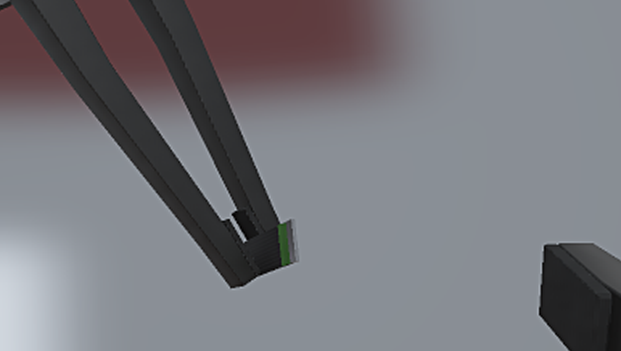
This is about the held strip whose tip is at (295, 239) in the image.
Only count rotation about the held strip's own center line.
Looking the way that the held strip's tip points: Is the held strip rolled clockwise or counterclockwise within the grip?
Counterclockwise
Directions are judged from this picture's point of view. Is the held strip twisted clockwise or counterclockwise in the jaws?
Clockwise
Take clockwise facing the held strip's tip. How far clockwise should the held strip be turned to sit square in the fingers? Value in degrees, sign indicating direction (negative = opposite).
-29.1
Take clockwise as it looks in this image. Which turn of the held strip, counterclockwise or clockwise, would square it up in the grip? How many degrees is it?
Counterclockwise, 29.1°
